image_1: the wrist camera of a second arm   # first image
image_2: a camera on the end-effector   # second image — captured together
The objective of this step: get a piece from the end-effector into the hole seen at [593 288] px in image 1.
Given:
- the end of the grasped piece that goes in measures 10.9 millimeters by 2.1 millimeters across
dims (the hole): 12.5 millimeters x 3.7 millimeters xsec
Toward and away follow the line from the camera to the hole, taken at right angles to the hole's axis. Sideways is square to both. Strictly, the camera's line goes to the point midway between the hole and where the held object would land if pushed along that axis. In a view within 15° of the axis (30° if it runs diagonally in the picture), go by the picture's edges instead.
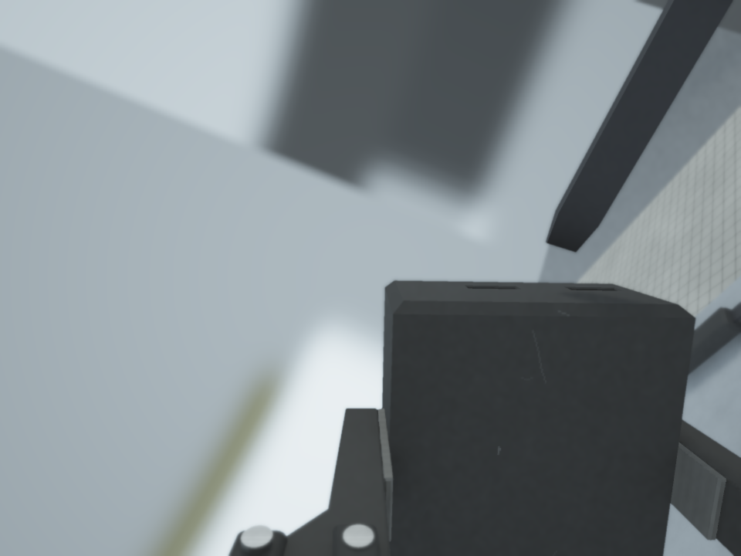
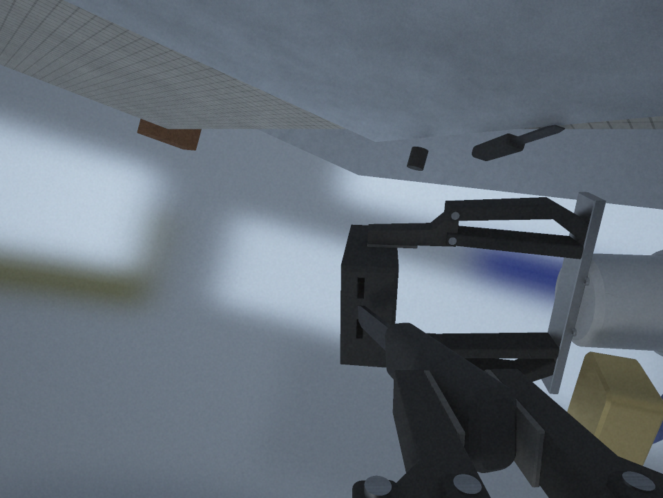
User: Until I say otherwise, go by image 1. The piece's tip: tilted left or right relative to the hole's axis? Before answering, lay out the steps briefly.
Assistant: Tip at [560, 247]
50 mm back along its center line: [684, 28]
If it were straight, that would be at [579, 30]
The difference has a component of 104.5 px right
At about 5.35 px/mm, that's 104.5 / 5.35 = 19.5 mm
Its tail end leans asin(19.5 / 50) = 23° that way, so its tip points left
Answer: Left

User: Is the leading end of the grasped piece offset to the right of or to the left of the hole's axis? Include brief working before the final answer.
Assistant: Tip at [560, 247], hole at [593, 288]
Gap along the axis ≈ 10.3 mm
Pushed straight in, it lands at [557, 288]
Its miss has a component of 36.3 px left
Scale that way ≈ 4.36 px/mm
Offset = 36.3 / 4.36 = 8.3 mm
Answer: Left

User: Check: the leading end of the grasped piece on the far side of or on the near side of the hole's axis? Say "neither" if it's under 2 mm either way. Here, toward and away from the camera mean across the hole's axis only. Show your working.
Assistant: Image 1: tip at [560, 247], hole at [593, 288]
Image 2: tip at [359, 313], hole at [360, 288]
Let g be the gap along the axis, d the offset away from image 1's camera, and s the offset to the right in image 1
s ≈ -8.3 mm
In image 1 it looks 9.5 mm out along the axis: 0.99 g + 0.16 d + 0.01 s = 9.5
In image 2 it looks 0.6 mm across the axis (right is positive): -0.93 d + 0.36 s = 0.6
Solving: g = 10.3 mm, d = -3.9 mm
Answer: Near side

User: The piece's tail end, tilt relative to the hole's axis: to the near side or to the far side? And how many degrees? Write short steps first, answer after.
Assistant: If it were straight, the piece would be seen about 85° from end-on
It's seen about 76° from end-on
Its tail end leans 85 - 76 = 9° to the near side, so its tip points to the far side
Answer: Near side, 9°

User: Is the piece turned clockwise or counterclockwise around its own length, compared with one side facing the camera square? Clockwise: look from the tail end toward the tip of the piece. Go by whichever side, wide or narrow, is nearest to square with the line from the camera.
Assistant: Counterclockwise

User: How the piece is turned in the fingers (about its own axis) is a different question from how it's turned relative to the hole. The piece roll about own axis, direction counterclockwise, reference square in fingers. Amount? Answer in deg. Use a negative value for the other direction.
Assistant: +3
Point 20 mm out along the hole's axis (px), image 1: [601, 208]
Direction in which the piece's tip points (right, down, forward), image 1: [-0.31, 0.84, 0.45]
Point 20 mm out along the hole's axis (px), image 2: [358, 306]
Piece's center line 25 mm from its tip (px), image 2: [373, 325]
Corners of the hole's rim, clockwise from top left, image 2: [357, 277], [364, 278], [363, 298], [357, 298]
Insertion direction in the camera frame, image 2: [0.12, -0.36, 0.92]
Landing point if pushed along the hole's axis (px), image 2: [360, 303]
